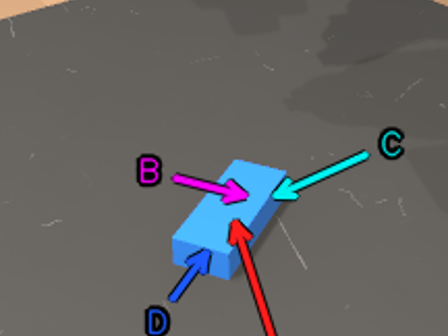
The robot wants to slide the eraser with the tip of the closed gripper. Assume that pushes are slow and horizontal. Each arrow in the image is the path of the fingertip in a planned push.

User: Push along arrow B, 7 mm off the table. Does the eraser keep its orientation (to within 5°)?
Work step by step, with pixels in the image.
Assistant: The push goes from (176, 178) to (243, 195).
In the image, it goes mostly right.
The center of mass is at (232, 215).
The push's line passes above the center of mass.
Pushing right, above the center of mass, turns it clockwise.
Answer: No
